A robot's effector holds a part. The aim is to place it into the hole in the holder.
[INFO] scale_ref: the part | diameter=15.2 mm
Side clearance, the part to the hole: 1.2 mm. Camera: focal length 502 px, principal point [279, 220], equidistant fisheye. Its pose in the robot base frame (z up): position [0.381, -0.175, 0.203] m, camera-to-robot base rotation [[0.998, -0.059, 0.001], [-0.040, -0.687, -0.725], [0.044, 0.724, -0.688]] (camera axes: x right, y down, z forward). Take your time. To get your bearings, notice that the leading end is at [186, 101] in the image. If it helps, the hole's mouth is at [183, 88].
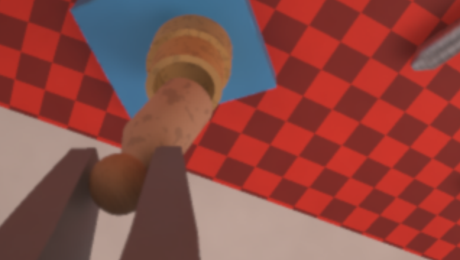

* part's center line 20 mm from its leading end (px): [149, 146]
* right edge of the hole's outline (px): [214, 94]
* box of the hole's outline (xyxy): [152, 61, 214, 114]
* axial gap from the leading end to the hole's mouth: 10 mm
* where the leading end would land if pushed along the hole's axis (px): [190, 82]
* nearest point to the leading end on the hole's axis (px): [179, 108]

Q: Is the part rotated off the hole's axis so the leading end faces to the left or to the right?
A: right

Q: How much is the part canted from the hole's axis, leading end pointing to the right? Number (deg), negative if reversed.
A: 20

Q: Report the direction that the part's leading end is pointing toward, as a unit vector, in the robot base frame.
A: [0.34, -0.03, -0.94]

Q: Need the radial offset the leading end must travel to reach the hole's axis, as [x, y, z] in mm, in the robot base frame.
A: [-2.2, -1.8, 0.0]

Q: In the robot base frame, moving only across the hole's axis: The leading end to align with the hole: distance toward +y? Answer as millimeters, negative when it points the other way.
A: -2

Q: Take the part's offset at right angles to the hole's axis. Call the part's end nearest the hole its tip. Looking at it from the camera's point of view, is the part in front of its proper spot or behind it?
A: front

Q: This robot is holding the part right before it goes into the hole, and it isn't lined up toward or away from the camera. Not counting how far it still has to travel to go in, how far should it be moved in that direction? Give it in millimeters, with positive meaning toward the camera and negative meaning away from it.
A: -2 mm

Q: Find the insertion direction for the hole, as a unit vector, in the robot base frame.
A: [0.00, 0.00, -1.00]
